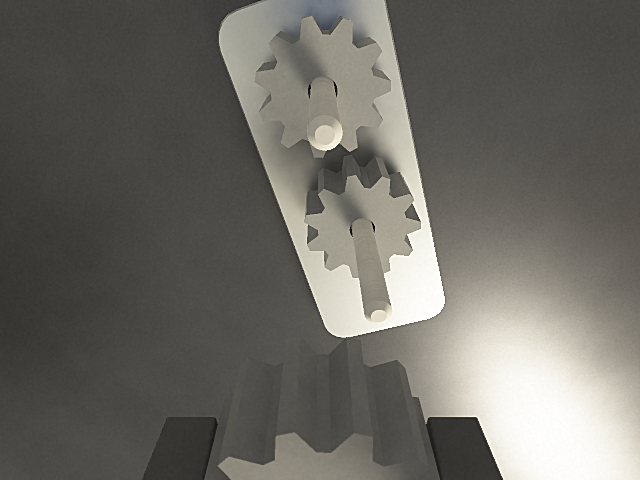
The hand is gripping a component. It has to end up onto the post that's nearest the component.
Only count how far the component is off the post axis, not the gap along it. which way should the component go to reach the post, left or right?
right
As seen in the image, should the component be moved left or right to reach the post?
Right
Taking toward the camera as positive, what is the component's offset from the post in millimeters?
-4 mm
